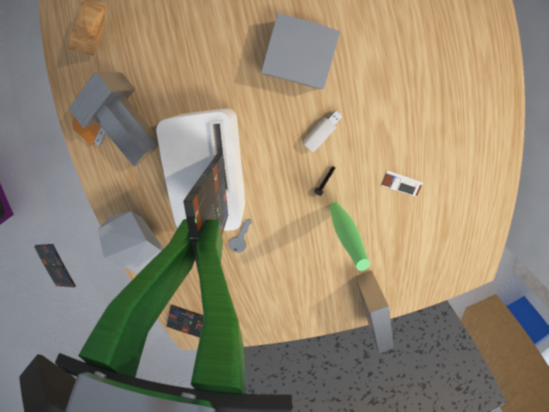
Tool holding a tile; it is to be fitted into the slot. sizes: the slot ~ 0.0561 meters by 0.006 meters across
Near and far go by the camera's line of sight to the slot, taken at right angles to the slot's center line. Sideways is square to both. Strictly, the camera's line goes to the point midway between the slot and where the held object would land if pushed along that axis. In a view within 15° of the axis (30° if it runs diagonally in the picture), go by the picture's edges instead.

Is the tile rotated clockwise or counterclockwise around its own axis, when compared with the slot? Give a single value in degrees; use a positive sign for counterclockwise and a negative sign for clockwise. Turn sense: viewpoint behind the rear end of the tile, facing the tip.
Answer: -3
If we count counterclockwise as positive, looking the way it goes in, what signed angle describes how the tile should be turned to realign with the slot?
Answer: 3°
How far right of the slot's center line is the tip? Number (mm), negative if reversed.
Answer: 13.6
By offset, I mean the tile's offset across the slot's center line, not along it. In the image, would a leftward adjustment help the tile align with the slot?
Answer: Yes
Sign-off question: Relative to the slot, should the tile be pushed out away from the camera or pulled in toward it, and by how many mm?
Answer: In toward the camera, 19.5 mm
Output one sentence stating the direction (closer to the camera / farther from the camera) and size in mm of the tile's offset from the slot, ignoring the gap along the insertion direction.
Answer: The tile is 19.5 mm farther from the camera.
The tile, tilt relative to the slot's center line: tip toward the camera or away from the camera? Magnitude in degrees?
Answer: Toward, 2 deg
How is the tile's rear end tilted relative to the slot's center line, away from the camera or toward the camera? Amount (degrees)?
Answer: Away, 2 deg
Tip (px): (222, 186)
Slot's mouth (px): (219, 157)
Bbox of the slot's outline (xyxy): [212, 123, 227, 190]
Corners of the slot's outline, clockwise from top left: (212, 124), (219, 123), (227, 189), (220, 190)
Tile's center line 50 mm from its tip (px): (209, 215)
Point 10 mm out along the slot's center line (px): (217, 161)
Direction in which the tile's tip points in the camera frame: [-0.01, -0.47, 0.88]
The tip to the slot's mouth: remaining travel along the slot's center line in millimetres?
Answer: Hard to tell from this far: about 0 to 16 mm. A closer look would help.
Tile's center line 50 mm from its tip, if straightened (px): (210, 213)
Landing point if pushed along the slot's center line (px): (223, 185)
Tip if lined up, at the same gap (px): (219, 158)
